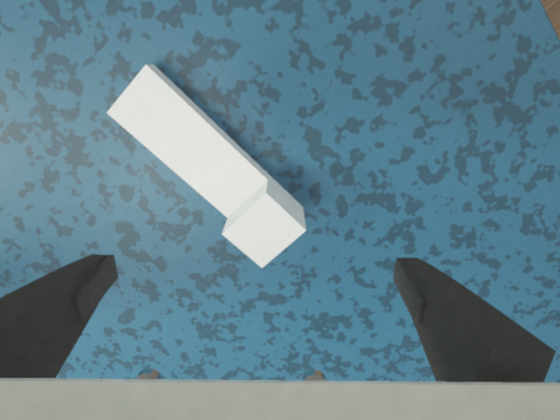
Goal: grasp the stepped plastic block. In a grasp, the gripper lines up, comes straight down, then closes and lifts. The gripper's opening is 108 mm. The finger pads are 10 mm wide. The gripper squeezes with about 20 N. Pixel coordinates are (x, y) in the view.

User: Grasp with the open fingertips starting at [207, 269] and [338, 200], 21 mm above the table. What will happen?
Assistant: It's held firmly, and lifts cleanly.
